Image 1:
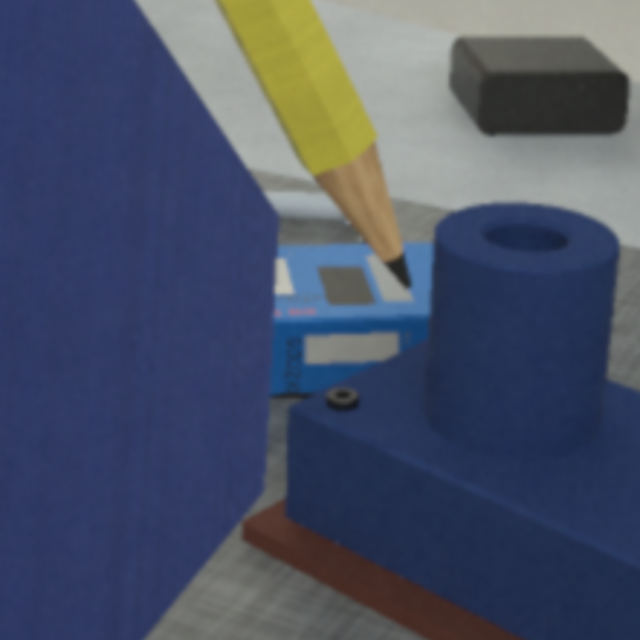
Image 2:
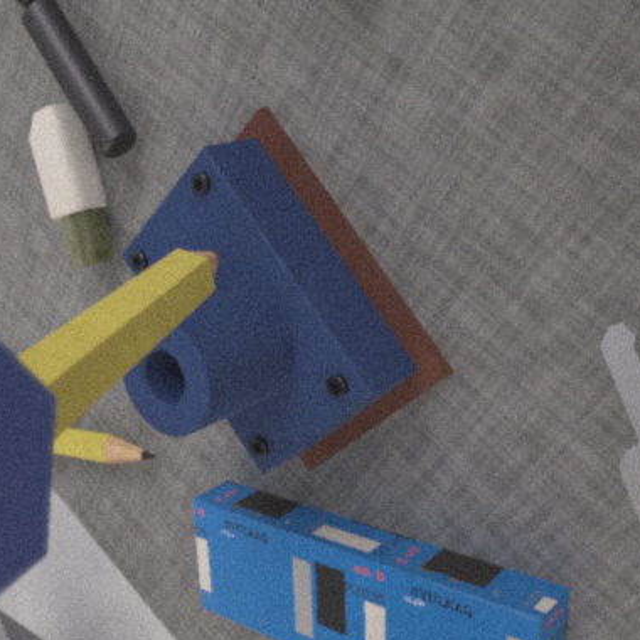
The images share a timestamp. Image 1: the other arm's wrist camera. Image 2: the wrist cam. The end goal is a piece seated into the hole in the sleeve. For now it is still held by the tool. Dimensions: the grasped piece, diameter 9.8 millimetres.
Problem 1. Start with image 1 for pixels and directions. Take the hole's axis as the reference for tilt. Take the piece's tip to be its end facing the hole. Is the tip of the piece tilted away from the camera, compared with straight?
Yes
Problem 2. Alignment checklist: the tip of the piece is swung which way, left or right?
right
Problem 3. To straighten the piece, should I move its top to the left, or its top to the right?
Top to the right
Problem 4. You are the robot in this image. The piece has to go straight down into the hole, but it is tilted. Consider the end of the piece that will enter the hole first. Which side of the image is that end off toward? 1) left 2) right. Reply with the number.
2
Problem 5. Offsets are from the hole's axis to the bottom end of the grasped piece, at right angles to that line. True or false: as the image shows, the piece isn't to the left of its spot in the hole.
False
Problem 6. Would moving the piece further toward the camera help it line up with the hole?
No
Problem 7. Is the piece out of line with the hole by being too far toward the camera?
Yes
